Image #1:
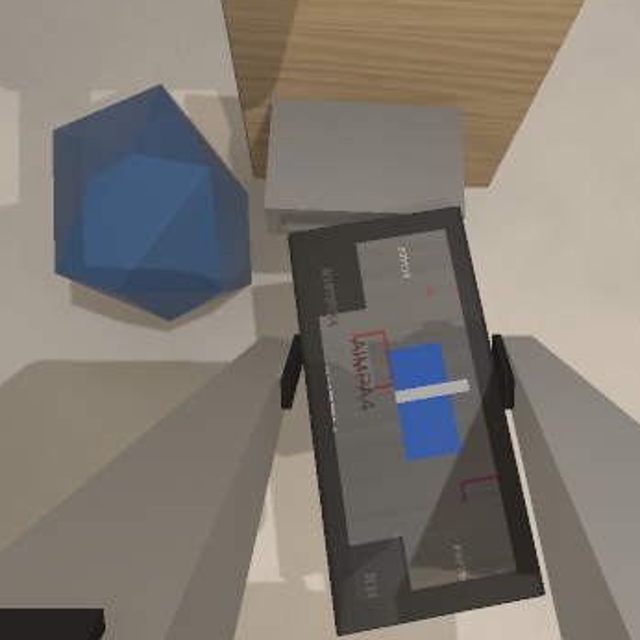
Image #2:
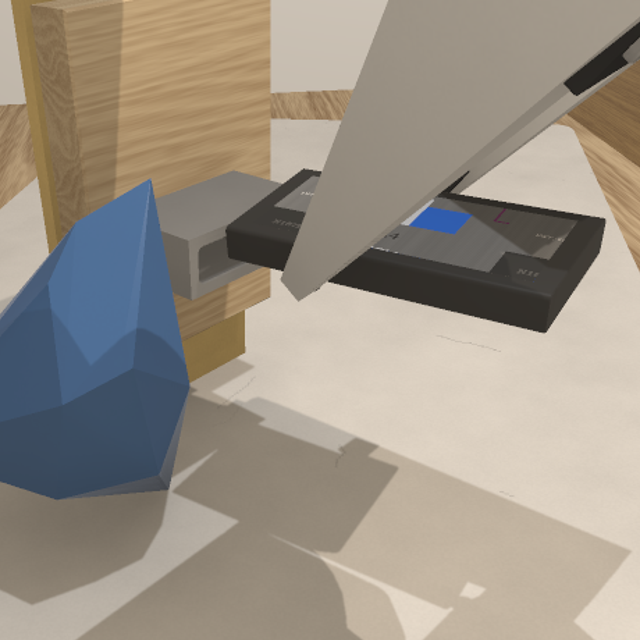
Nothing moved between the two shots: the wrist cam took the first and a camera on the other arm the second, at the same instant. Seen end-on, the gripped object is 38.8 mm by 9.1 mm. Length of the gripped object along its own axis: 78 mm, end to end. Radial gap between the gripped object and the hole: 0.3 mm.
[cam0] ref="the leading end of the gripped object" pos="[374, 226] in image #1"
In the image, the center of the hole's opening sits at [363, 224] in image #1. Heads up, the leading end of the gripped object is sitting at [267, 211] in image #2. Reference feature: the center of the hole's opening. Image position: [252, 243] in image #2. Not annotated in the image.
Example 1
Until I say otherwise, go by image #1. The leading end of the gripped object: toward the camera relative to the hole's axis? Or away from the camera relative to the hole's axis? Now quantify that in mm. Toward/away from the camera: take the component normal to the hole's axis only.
9.0 mm toward
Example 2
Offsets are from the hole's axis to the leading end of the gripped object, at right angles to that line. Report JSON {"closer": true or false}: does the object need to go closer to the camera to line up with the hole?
{"closer": false}
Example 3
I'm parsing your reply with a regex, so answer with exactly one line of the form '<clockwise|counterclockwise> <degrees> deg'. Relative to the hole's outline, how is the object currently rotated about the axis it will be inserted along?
counterclockwise 6 deg
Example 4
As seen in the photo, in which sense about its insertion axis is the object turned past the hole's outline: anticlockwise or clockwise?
anticlockwise
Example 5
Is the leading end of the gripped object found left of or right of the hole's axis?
right
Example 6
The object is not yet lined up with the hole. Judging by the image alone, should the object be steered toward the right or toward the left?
Toward the left
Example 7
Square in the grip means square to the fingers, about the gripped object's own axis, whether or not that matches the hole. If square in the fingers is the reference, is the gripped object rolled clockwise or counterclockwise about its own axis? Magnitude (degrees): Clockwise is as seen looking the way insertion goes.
0 deg
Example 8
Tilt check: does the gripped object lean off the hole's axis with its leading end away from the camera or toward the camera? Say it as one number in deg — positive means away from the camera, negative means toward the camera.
0
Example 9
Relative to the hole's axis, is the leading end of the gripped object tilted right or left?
left
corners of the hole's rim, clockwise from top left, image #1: [279, 214], [448, 220], [442, 234], [281, 229]
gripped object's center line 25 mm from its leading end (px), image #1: [393, 334]
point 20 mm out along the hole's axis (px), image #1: [362, 306]
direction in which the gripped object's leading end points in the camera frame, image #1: [-0.17, -0.91, 0.38]
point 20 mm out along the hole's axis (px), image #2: [310, 263]
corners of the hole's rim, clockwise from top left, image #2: [198, 249], [300, 205], [299, 238], [200, 284]
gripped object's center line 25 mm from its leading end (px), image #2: [354, 229]
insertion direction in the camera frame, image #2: [-0.71, -0.37, 0.61]
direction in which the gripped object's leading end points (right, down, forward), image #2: [-0.82, -0.29, 0.50]
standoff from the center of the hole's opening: 3.7 mm
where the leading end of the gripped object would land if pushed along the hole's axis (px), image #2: [257, 208]
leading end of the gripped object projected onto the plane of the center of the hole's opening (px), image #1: [375, 210]
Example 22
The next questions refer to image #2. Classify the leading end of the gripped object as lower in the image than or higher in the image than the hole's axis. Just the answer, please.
higher
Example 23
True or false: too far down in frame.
False
